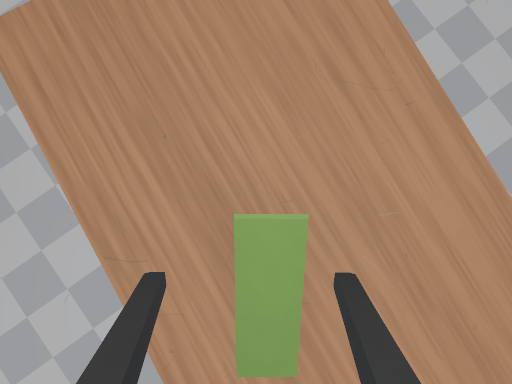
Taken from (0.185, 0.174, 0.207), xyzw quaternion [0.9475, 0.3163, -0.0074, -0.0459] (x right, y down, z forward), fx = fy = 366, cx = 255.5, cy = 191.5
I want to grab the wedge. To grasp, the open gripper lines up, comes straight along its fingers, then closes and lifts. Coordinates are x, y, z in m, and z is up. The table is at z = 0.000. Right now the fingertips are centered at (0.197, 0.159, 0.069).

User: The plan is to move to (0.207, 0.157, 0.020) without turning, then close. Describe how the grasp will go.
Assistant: It's held firmly, and lifts cleanly.
